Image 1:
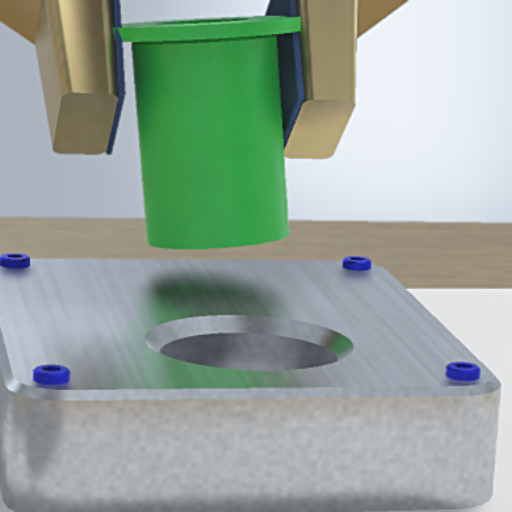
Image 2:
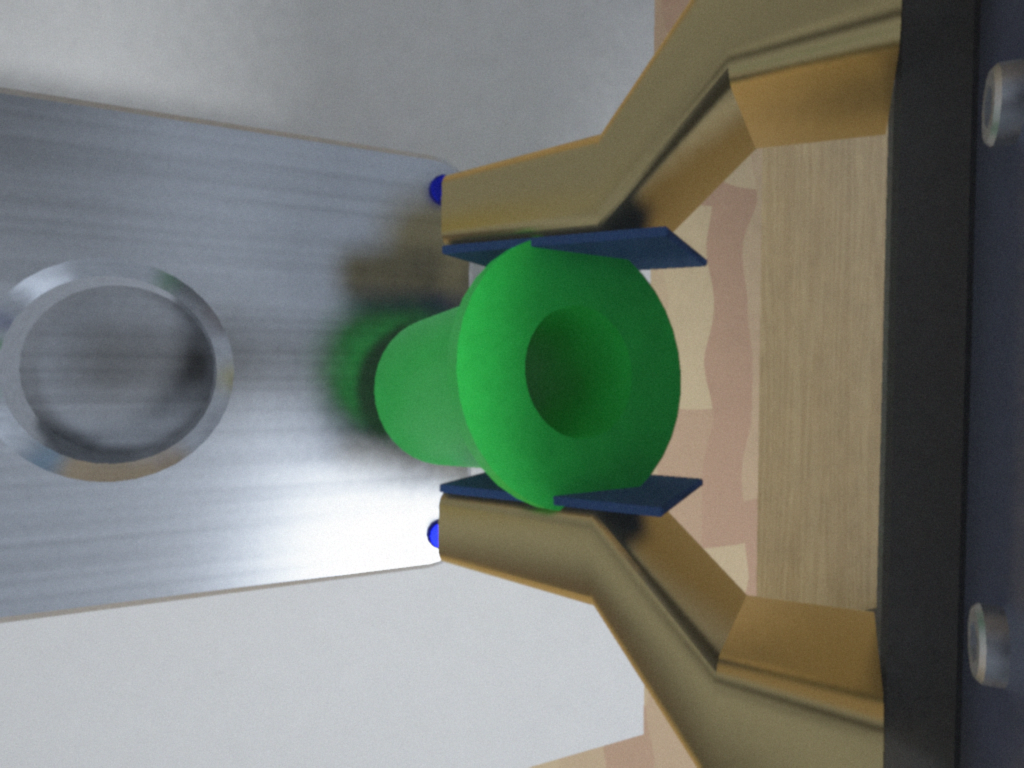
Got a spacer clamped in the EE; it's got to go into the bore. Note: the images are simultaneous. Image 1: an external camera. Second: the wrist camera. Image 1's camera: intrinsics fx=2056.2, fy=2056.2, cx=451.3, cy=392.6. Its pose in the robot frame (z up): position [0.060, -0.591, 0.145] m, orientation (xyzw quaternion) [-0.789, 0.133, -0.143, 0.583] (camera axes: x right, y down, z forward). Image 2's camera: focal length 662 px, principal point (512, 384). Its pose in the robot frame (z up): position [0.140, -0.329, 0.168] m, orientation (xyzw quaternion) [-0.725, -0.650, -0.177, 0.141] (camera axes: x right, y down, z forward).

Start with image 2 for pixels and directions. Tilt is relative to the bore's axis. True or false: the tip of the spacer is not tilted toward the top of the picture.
True

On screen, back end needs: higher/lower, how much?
Lower, 5°

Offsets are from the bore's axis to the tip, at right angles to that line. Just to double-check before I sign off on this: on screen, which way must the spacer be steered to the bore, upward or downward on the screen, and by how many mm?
Upward, 3.1 mm

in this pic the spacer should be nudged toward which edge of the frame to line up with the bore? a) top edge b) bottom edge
a

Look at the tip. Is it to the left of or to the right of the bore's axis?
Right

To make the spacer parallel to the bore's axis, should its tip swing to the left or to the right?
Right

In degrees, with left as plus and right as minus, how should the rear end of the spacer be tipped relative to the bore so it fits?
+6°
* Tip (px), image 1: (218, 238)
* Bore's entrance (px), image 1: (249, 341)
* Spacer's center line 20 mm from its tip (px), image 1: (208, 106)
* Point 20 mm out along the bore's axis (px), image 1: (256, 194)
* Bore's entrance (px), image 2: (112, 370)
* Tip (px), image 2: (445, 390)
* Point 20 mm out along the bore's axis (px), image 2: (92, 372)
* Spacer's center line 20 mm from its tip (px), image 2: (517, 380)
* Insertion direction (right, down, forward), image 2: [-0.44, -0.03, 0.90]
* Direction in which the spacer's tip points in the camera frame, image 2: [-0.52, 0.07, 0.85]
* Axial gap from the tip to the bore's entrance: 4.6 mm
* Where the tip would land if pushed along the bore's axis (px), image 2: (434, 389)
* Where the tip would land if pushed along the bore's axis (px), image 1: (217, 268)
